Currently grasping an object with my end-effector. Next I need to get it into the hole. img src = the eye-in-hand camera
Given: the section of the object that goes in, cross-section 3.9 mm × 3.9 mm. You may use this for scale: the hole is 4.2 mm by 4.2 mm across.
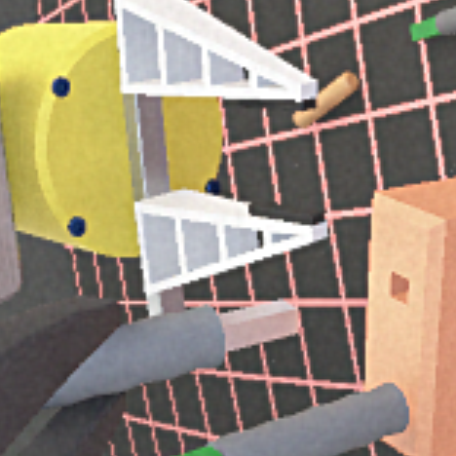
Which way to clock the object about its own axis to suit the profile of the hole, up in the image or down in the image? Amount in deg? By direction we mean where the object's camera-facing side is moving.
Hard to tell from this view: probably between 9.0 degrees up and 35.0 degrees down. I'd look again from closer, or from another side.
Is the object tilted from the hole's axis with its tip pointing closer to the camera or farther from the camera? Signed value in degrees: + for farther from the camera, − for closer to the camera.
-0.1
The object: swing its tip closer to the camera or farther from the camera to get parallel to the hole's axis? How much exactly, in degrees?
0.1 degrees farther
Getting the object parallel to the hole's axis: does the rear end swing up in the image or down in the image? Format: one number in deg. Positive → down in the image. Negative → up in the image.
0.3
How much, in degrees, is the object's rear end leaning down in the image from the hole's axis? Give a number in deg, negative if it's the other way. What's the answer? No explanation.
-0.3
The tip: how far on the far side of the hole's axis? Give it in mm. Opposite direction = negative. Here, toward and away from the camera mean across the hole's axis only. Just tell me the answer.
0.0
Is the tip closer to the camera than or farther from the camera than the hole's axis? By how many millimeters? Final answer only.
0.0 mm
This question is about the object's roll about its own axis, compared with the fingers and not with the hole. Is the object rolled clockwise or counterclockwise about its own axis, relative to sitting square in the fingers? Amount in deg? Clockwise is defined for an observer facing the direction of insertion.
Unclear from this view: somewhere between 15.0 degrees clockwise and 29.0 degrees counterclockwise. I'd look again from closer, or from another side.
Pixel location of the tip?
(290, 316)
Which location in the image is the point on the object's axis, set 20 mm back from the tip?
(166, 346)
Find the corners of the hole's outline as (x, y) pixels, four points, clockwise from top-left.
(391, 271), (409, 279), (407, 305), (389, 296)
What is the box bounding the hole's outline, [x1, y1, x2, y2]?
[389, 271, 409, 305]
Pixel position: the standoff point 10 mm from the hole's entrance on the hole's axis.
(348, 301)
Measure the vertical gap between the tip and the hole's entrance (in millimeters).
20.5
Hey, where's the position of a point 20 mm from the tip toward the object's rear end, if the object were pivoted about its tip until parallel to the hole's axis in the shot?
(166, 347)
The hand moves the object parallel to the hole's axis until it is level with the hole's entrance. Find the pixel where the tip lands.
(399, 288)
